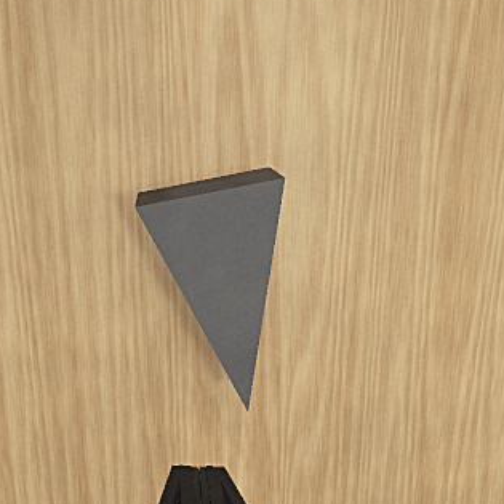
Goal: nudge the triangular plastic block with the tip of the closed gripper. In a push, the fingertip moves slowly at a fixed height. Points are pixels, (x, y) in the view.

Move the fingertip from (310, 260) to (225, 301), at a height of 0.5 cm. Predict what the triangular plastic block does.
It slides, and turns clockwise by about 30° (seen from above).

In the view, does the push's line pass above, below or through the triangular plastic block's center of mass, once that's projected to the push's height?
Below it

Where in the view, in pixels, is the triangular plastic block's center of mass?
(219, 259)

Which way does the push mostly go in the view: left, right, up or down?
left
